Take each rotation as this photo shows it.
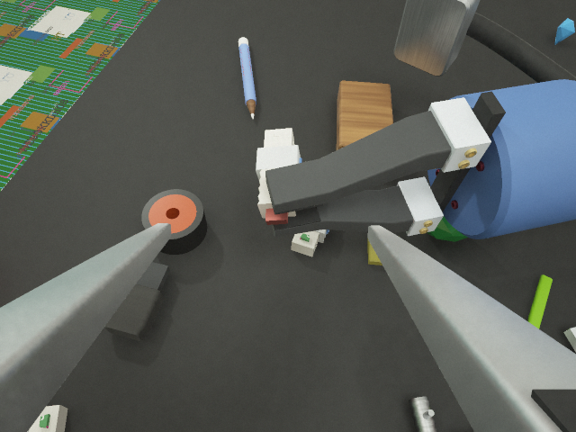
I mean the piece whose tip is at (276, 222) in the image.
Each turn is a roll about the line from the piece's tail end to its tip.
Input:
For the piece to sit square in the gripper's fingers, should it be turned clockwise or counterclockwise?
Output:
Clockwise

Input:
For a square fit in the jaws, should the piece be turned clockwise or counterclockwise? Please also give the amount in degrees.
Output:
Clockwise, 9°
